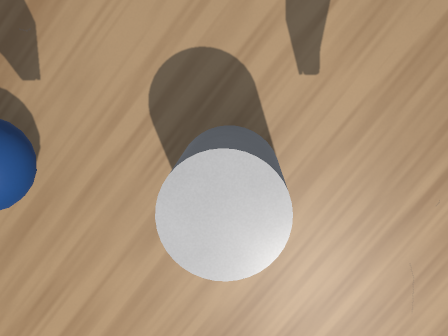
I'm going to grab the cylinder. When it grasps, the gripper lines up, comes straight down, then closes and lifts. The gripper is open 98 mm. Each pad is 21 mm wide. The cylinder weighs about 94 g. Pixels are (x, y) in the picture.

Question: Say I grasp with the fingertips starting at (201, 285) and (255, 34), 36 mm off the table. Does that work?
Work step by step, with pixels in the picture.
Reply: Way in: clear.
The fingers overlap it by 29 mm from their tips.
Width at the pads: 44 mm
Once gripped, the pads press on it head-on.
Weight: about 94 g
Center of mass: (226, 193), 2 mm horizontally from the middle of where it's gripped
The pads can hold that.
Answer: Yes
